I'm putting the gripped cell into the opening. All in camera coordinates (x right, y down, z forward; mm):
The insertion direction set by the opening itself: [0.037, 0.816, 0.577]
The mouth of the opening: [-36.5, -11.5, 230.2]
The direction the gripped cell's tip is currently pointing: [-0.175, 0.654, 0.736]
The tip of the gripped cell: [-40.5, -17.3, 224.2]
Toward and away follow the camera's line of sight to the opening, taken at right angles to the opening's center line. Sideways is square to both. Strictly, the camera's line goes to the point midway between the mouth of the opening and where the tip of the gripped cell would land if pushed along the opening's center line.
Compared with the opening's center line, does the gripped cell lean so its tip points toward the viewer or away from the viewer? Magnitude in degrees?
Away, 15°
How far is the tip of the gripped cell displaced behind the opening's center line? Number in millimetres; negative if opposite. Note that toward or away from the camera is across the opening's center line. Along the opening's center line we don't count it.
-0.7
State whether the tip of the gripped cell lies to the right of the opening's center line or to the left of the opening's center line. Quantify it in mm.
Left, 4.0 mm
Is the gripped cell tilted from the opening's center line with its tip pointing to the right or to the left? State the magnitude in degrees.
Left, 9°
